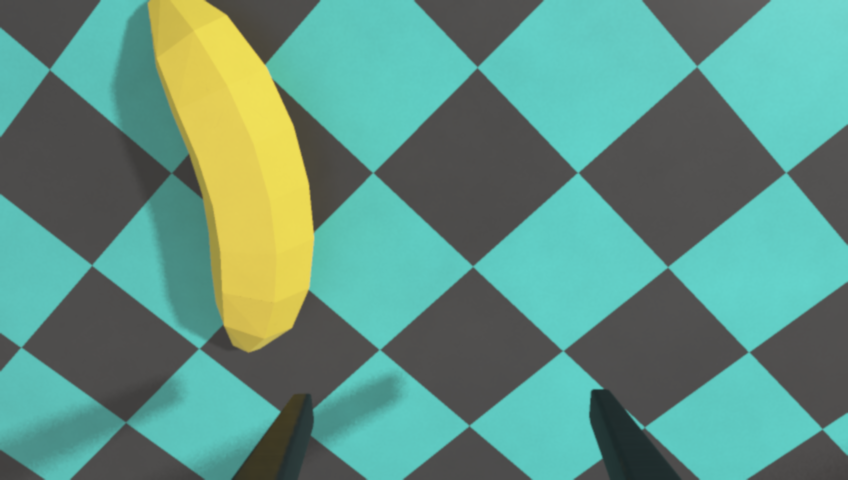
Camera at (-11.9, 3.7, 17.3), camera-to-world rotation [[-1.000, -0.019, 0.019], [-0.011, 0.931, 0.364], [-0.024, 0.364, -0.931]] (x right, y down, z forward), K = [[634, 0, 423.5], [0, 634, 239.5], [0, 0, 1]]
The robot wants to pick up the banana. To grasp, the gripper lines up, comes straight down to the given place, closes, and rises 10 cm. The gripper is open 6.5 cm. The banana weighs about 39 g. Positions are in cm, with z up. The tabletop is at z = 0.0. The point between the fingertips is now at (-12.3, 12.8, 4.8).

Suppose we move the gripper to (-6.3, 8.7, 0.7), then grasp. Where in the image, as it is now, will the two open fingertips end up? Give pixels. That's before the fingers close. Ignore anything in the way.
(114, 189) and (349, 183)

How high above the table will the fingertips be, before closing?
0.7 cm

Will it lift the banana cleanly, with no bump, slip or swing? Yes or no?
Yes
